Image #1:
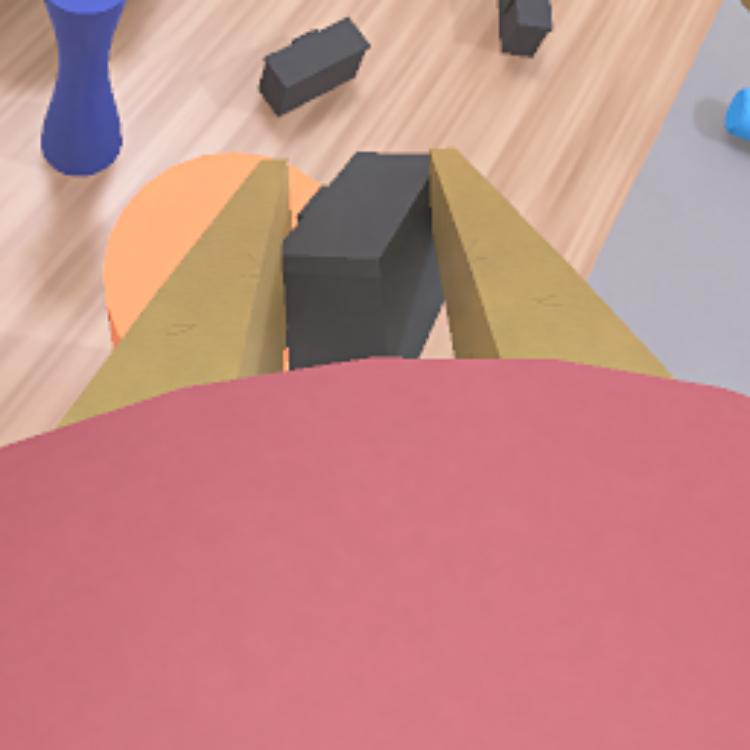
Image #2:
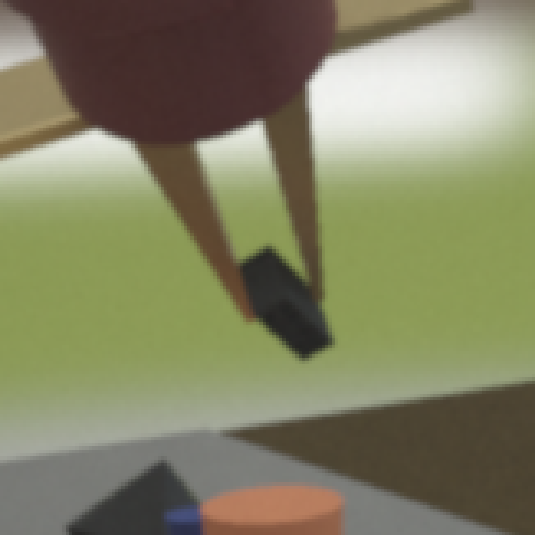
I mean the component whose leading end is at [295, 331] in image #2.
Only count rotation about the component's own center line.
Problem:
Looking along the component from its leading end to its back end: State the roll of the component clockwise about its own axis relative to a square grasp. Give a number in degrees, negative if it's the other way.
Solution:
-18
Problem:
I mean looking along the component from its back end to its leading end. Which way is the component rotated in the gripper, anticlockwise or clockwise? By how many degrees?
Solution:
18 degrees clockwise
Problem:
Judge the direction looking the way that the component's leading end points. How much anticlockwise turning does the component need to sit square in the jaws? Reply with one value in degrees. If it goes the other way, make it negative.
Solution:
+18
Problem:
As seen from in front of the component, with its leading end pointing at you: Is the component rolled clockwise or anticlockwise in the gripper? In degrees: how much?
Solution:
18 degrees anticlockwise
